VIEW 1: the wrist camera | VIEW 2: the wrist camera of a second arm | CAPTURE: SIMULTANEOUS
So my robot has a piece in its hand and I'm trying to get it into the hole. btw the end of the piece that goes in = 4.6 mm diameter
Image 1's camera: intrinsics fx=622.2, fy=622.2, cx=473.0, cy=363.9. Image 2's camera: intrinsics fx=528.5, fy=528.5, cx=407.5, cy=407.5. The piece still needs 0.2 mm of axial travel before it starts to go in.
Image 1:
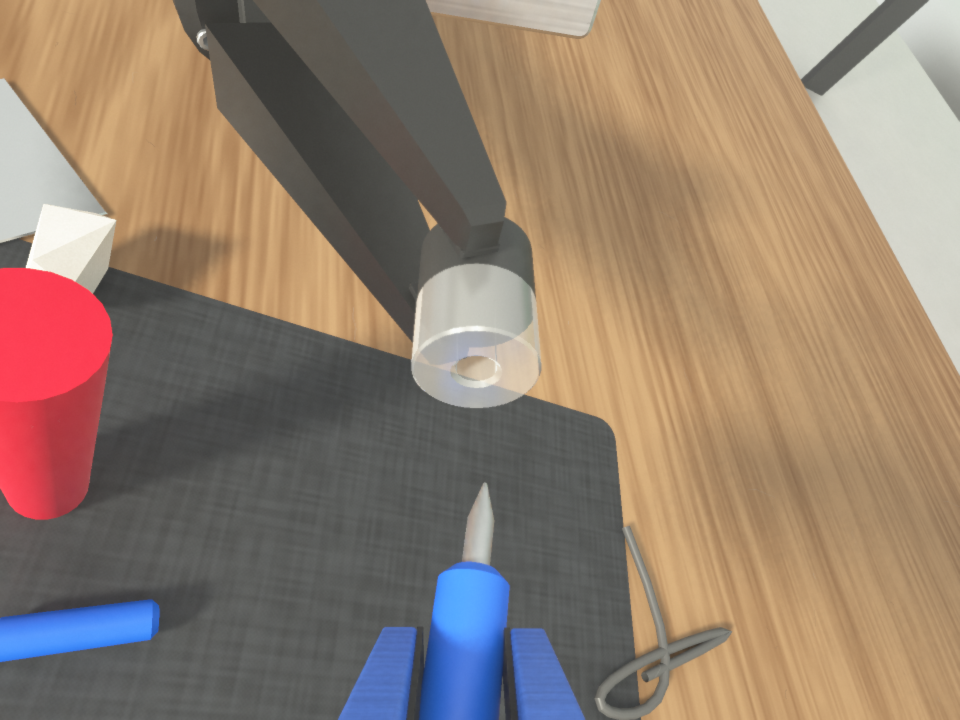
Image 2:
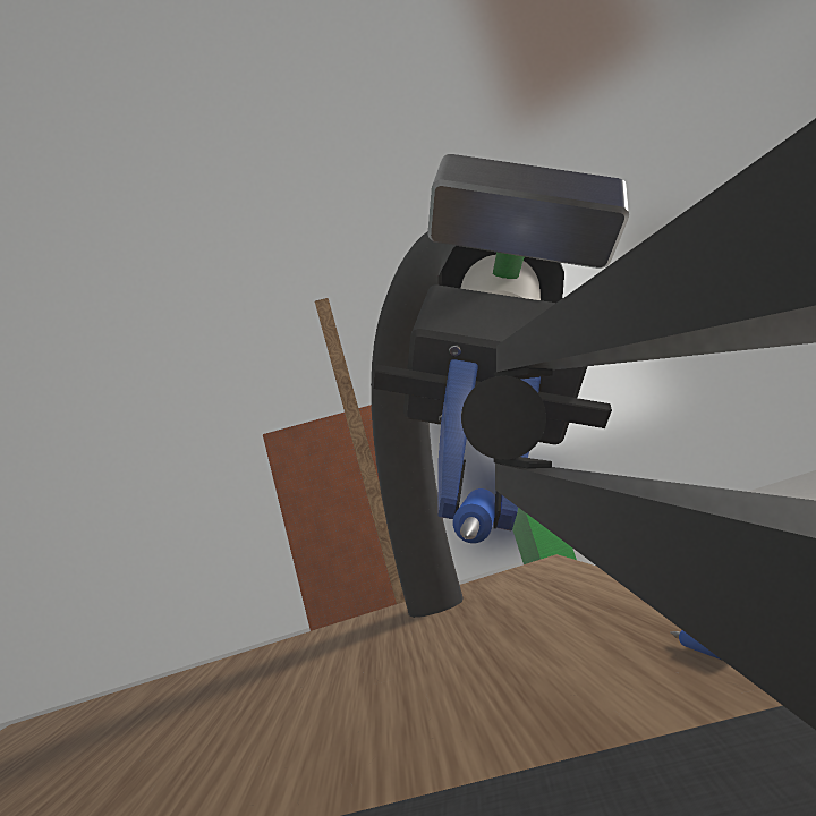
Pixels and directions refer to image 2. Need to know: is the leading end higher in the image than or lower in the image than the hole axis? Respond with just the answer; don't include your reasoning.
lower
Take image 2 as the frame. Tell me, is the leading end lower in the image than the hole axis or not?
yes
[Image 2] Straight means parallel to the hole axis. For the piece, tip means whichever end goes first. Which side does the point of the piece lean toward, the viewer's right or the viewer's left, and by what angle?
The viewer's left, 6°
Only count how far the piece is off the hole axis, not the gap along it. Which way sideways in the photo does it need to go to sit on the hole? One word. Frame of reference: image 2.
right
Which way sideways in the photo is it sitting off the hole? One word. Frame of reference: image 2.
left
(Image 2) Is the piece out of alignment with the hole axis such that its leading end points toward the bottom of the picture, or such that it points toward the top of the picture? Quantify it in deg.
1 deg up
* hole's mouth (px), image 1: (476, 372)
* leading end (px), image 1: (485, 483)
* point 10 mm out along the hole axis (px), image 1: (476, 433)
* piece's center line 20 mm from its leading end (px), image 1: (472, 595)
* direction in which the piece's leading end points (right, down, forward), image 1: [0.12, -0.77, 0.63]
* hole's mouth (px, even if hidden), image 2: (495, 417)
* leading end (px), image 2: (466, 536)
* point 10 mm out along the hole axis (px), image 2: (493, 417)
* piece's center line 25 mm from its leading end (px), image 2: (474, 519)
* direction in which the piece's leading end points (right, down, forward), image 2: [-0.21, -0.03, -0.98]
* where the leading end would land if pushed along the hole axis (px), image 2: (466, 536)
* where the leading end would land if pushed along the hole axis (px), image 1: (485, 482)
